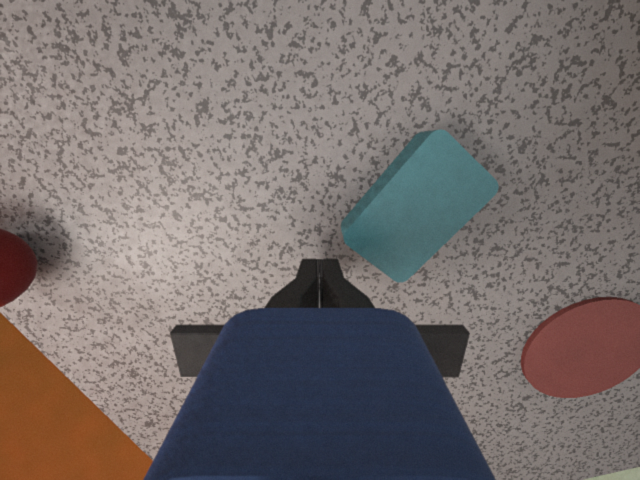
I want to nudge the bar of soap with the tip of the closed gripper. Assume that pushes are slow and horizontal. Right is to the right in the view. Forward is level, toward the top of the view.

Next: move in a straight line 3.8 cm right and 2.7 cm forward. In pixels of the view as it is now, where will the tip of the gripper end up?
(381, 234)

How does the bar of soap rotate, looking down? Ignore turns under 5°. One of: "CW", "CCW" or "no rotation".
no rotation
